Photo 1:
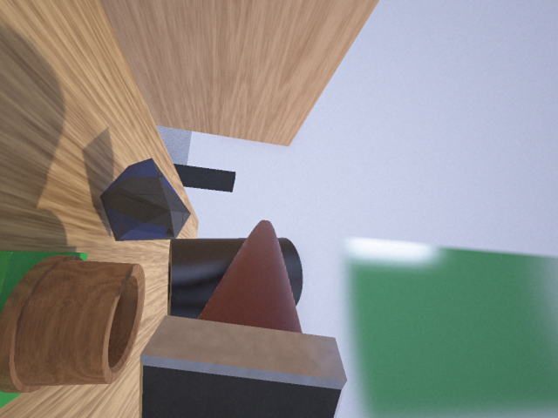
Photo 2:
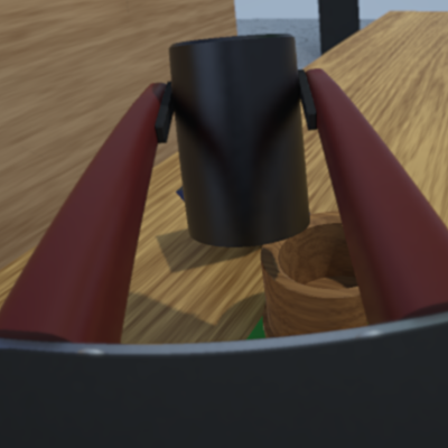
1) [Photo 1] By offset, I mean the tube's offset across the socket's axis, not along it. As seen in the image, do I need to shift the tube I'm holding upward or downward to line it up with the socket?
downward
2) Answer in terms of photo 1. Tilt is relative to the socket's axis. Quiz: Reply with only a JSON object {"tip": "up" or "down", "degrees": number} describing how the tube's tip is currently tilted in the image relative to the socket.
{"tip": "down", "degrees": 8}
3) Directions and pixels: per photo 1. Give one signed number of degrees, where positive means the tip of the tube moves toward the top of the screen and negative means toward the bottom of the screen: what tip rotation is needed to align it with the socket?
8
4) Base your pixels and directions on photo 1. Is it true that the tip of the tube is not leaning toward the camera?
No
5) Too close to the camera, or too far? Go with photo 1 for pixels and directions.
Too close.
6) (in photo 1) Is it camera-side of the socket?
Yes.
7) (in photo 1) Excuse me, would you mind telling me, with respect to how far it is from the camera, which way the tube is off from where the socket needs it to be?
Too near the camera
